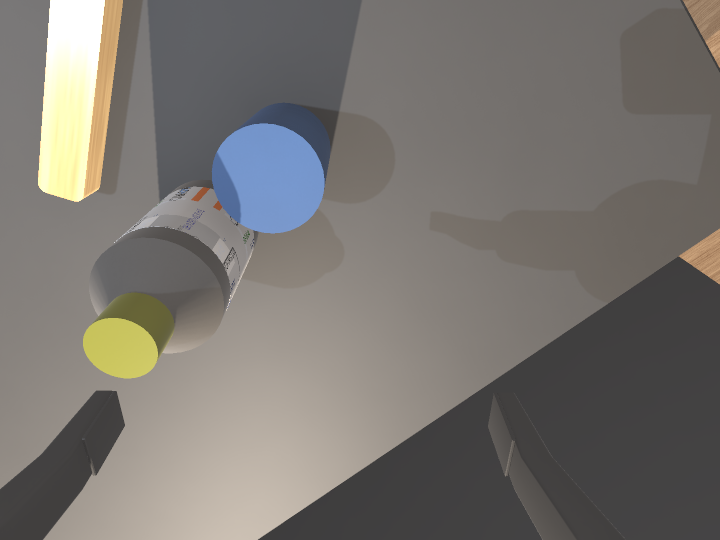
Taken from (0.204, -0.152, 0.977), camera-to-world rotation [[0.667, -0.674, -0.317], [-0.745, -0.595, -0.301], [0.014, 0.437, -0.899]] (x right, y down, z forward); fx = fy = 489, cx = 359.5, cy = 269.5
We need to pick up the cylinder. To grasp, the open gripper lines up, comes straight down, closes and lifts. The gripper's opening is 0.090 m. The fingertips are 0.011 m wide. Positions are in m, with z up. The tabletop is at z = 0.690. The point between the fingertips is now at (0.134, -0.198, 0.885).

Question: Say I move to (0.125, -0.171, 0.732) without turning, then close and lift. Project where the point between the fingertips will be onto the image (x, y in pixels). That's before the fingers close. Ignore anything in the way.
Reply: (278, 187)

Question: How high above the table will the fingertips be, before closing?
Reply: 0.042 m

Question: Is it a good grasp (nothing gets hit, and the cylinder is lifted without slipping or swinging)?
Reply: Yes

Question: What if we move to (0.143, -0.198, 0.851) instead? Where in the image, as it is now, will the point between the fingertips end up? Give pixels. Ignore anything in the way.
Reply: (335, 314)

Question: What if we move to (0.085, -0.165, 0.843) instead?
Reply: (146, 358)

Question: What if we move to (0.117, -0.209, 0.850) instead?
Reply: (308, 382)

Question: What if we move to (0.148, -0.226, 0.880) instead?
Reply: (424, 422)

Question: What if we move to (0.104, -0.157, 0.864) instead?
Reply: (127, 343)

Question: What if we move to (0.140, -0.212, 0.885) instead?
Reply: (366, 424)

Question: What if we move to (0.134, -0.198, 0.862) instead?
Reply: (313, 353)
